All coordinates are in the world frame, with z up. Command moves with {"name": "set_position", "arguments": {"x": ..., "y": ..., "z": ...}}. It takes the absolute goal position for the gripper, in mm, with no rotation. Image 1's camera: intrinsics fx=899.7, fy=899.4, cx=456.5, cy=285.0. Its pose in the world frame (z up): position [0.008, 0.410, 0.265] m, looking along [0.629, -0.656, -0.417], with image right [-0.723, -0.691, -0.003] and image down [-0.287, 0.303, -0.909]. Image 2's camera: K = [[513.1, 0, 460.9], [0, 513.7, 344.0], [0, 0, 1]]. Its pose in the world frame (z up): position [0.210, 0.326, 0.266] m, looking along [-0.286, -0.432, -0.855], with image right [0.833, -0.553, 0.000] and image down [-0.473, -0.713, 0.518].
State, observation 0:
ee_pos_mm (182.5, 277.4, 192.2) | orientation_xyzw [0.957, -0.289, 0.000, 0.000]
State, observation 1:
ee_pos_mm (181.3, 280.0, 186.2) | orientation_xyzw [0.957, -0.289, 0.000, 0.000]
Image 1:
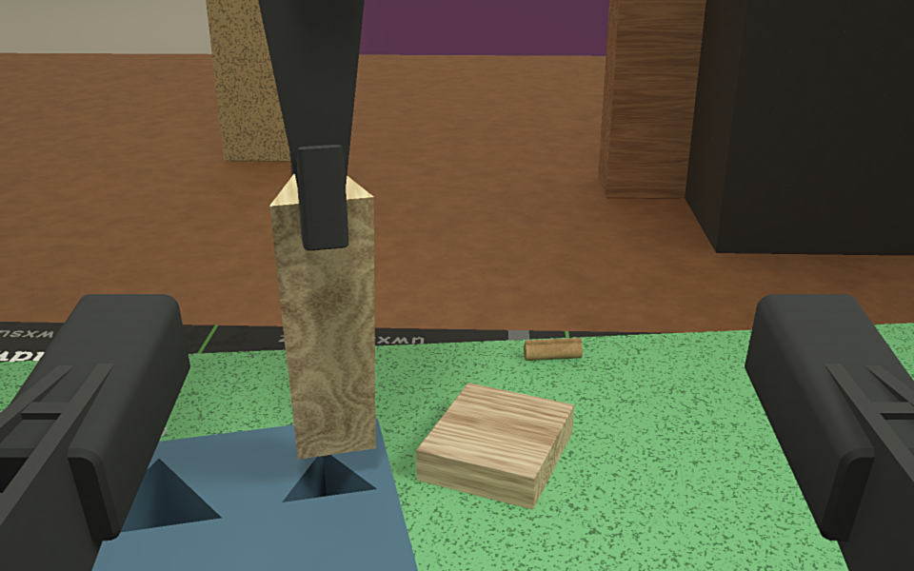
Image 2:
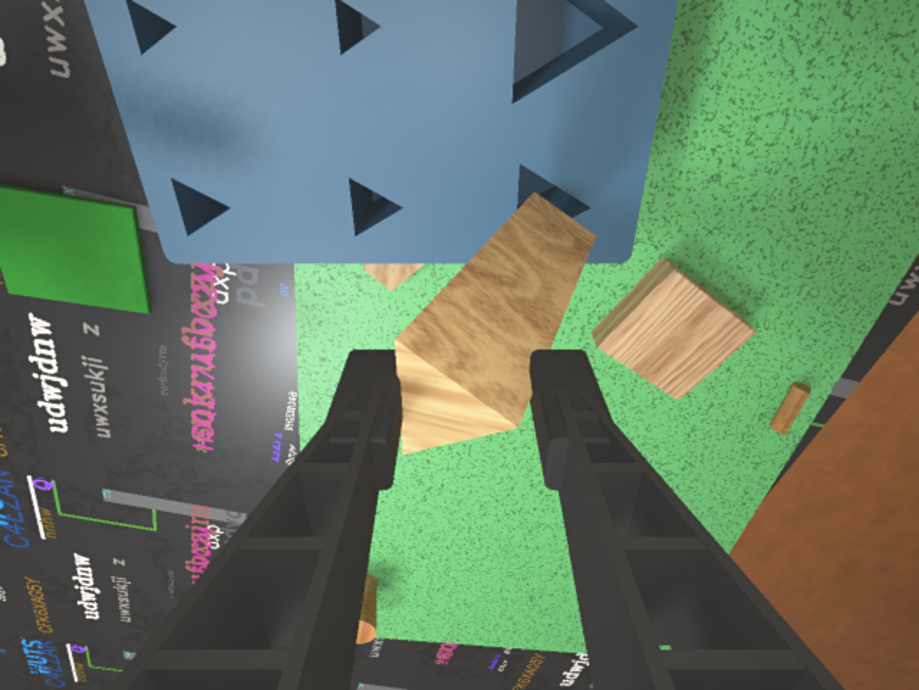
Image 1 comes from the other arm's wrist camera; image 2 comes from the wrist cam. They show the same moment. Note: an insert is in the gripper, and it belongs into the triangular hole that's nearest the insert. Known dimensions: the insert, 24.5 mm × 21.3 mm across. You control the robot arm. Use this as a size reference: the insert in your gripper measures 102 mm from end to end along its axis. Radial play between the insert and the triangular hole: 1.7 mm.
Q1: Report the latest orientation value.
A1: [0.957, -0.289, 0.000, 0.000]

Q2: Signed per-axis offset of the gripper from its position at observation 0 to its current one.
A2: (-1.2, 2.6, -6.0)

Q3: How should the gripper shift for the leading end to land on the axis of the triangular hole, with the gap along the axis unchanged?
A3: {"name": "set_position", "arguments": {"x": 181.6, "y": 283.8, "z": 186.2}}

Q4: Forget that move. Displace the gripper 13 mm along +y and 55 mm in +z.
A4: {"name": "set_position", "arguments": {"x": 181.3, "y": 293.0, "z": 241.2}}
